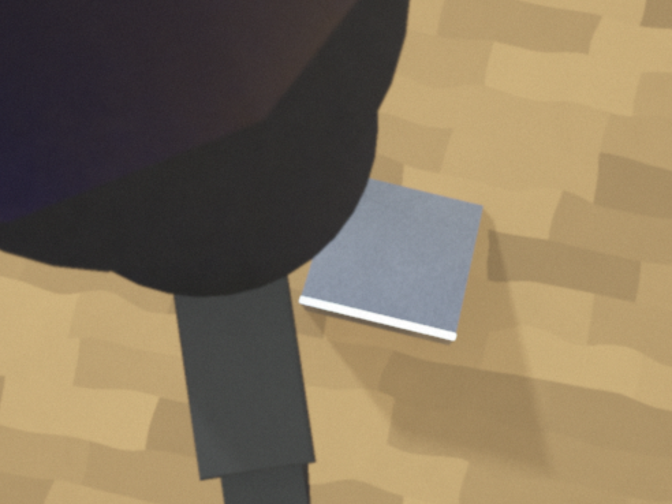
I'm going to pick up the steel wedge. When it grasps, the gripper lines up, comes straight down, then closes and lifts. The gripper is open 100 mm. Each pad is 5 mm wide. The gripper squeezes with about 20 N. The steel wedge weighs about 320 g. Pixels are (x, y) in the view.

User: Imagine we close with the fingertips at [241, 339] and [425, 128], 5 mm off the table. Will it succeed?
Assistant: No.
